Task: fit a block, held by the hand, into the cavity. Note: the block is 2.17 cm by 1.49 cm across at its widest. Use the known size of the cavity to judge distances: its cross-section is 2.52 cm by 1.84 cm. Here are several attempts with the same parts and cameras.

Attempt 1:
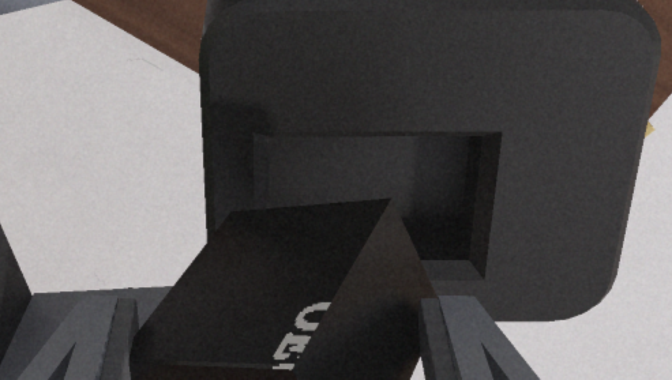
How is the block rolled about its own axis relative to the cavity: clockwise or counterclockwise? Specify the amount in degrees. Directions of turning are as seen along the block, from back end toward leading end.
Counterclockwise, 25°
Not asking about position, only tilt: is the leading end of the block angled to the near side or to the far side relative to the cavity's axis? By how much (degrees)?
Near side, 3°
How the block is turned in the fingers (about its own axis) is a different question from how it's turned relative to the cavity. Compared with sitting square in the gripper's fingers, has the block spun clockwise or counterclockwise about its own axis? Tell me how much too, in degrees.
Counterclockwise, 27°
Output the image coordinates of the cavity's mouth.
[373, 209]
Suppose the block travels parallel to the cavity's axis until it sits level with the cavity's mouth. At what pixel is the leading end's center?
[329, 211]

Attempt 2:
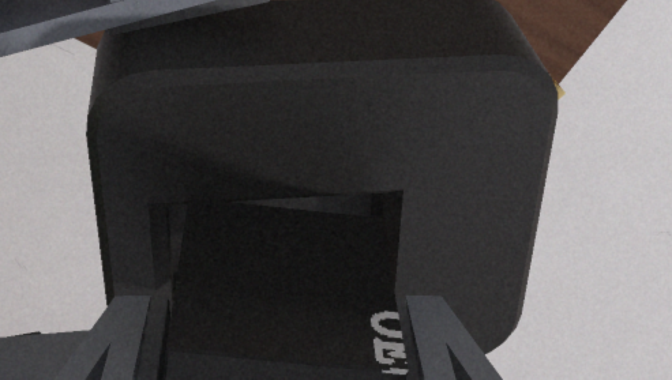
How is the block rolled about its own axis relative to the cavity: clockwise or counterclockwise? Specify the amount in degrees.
Clockwise, 7°
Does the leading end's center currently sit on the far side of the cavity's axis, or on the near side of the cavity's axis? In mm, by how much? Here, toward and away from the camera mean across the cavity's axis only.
Near side, 3.1 mm
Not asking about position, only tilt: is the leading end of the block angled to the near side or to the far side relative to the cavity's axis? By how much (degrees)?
Far side, 6°
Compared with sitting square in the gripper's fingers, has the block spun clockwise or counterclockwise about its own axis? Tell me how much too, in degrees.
Clockwise, 7°
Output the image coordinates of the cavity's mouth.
[276, 269]
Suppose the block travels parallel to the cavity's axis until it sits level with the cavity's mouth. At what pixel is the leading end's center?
[275, 249]

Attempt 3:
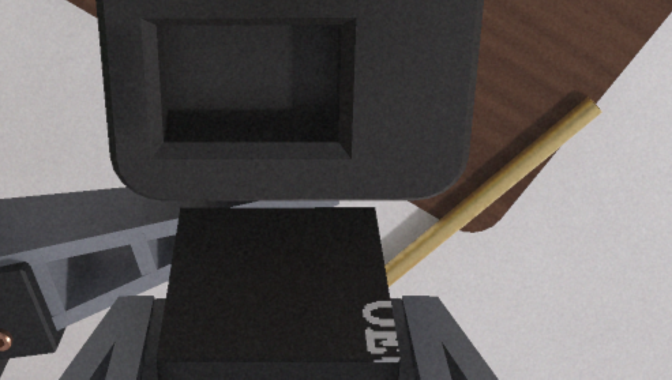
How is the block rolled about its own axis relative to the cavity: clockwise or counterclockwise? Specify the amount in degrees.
0°
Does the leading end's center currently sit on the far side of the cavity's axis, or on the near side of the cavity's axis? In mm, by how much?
Far side, 7.1 mm
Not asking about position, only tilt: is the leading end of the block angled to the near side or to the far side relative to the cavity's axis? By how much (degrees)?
0°
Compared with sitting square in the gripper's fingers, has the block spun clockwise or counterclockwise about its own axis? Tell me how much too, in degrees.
0°
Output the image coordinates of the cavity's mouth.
[249, 91]
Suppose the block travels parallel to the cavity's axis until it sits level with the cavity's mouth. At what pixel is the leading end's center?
[277, 136]

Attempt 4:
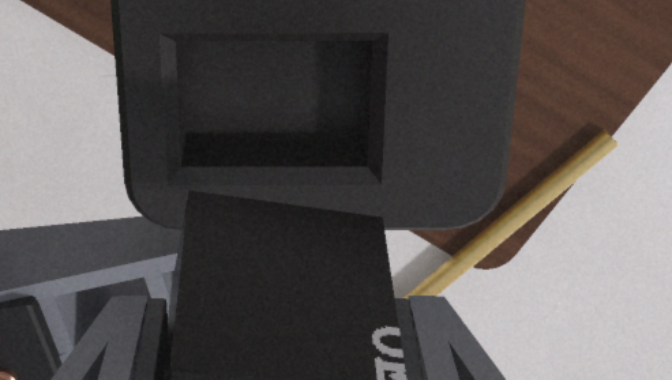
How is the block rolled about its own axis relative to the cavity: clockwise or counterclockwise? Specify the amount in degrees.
Clockwise, 11°
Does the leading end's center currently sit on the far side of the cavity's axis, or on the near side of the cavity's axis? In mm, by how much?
Far side, 7.9 mm
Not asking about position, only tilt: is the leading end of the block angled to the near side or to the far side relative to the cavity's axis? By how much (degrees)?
Near side, 10°
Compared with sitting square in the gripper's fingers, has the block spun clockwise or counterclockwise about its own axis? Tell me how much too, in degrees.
Clockwise, 11°
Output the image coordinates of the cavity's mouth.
[274, 111]
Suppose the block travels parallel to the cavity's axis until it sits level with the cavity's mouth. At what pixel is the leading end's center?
[274, 165]

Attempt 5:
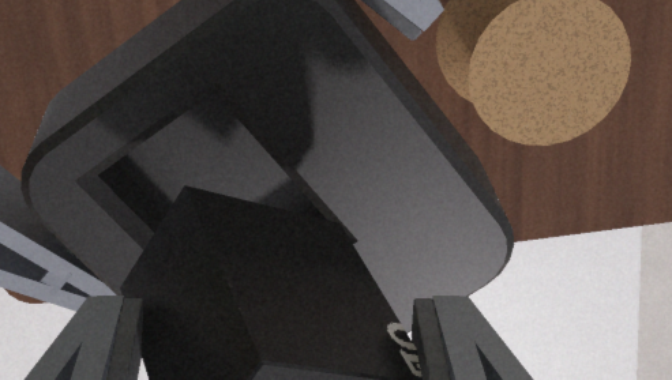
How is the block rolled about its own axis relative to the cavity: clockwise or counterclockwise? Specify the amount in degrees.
Counterclockwise, 22°
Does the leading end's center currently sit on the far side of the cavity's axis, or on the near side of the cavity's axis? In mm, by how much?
Near side, 1.2 mm
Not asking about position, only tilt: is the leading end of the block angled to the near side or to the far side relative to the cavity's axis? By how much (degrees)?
Near side, 10°
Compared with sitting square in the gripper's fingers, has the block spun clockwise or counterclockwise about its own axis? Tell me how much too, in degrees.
Clockwise, 33°
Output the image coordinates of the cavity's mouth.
[219, 211]
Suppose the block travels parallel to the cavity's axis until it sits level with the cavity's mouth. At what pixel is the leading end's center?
[232, 203]

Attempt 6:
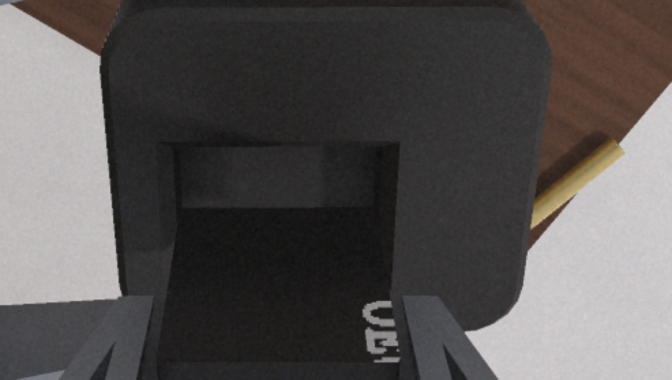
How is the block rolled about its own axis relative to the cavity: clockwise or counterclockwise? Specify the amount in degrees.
0°
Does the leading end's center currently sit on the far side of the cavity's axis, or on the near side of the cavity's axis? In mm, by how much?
0.0 mm
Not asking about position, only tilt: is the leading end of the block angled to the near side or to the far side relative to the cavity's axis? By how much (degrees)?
0°
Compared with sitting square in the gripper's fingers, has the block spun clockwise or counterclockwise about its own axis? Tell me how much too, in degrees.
0°
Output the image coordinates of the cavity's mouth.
[277, 219]
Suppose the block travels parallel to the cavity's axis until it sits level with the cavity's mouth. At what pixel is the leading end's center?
[277, 219]

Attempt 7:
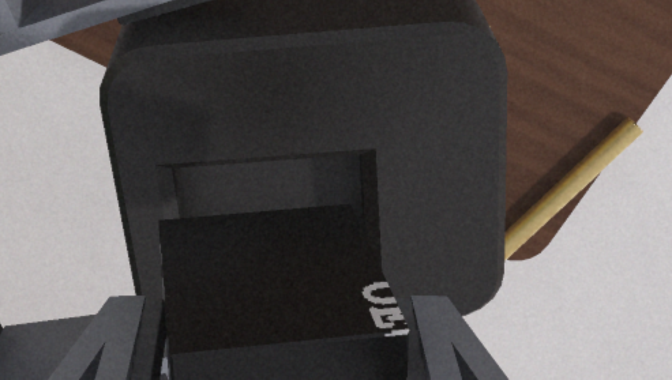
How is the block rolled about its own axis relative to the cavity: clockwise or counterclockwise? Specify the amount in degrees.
Clockwise, 5°
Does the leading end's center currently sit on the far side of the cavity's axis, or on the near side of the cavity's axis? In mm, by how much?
Near side, 6.8 mm
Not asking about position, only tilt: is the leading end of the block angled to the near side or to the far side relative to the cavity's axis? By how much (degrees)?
Far side, 5°
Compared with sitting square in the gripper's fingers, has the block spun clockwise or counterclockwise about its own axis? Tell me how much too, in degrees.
0°
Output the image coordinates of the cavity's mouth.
[272, 226]
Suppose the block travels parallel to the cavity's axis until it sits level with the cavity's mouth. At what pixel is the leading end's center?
[259, 183]

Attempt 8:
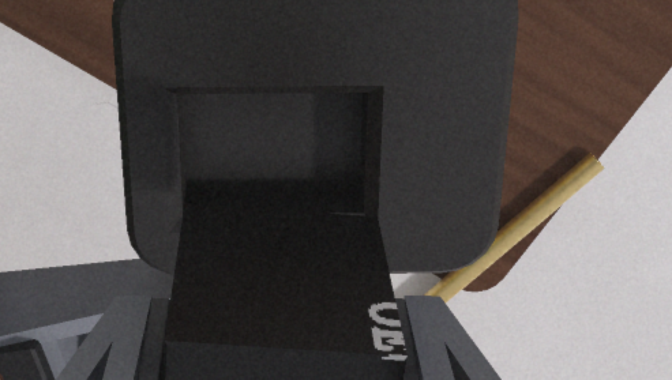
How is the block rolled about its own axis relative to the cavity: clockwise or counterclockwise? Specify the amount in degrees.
Clockwise, 5°
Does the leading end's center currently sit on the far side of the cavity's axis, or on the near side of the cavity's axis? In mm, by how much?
Far side, 2.3 mm
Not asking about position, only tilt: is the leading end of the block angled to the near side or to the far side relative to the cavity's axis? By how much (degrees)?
0°
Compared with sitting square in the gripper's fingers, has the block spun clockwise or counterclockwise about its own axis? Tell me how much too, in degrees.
Clockwise, 5°
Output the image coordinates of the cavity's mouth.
[273, 161]
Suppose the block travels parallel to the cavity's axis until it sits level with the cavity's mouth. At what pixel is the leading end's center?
[273, 176]
